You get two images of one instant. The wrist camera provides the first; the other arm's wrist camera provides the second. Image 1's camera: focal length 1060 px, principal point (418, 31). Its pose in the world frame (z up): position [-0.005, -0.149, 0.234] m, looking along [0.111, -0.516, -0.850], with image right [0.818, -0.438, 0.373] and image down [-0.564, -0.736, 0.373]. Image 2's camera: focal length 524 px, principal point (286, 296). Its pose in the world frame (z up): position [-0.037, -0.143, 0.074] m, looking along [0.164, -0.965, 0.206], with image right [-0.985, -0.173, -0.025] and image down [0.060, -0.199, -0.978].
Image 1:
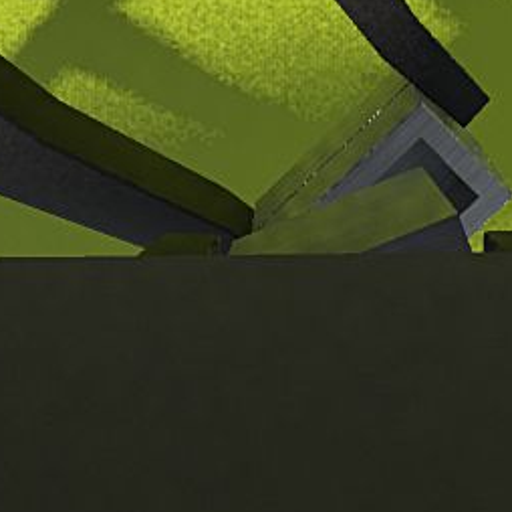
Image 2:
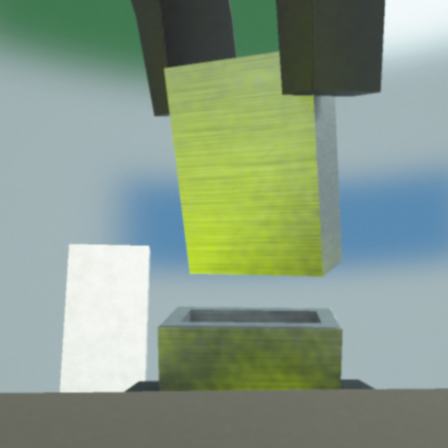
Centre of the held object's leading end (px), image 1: (344, 244)
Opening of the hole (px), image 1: (382, 232)
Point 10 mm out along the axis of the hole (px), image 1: (387, 253)
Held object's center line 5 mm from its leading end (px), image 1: (345, 251)
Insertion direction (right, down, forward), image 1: [-0.11, -0.15, 0.98]
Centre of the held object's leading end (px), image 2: (266, 267)
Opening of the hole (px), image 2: (252, 316)
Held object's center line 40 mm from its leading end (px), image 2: (249, 71)
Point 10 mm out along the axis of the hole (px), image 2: (252, 273)
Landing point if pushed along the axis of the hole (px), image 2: (265, 321)
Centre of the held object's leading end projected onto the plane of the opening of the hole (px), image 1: (341, 219)
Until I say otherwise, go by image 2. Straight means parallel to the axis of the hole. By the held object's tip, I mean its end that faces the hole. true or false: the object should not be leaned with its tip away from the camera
true
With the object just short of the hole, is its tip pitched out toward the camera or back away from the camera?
Back away from the camera
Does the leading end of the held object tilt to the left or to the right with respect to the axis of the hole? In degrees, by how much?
Right, 5.3°
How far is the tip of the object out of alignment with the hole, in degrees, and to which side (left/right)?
5.3 degrees, right
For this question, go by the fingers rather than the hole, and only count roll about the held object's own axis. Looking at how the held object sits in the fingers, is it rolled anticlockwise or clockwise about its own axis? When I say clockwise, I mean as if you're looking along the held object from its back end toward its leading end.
Anticlockwise
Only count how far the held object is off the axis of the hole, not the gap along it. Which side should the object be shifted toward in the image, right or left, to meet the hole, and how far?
Left, 3.0 mm
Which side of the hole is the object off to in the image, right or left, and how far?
Right, 3.0 mm
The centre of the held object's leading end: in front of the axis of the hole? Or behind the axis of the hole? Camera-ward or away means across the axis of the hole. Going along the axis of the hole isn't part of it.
In front
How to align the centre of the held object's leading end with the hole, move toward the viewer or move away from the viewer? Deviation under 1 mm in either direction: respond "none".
Away
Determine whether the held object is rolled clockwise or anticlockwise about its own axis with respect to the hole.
Clockwise
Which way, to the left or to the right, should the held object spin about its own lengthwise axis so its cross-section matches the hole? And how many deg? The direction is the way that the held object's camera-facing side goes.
Right, 23.3°
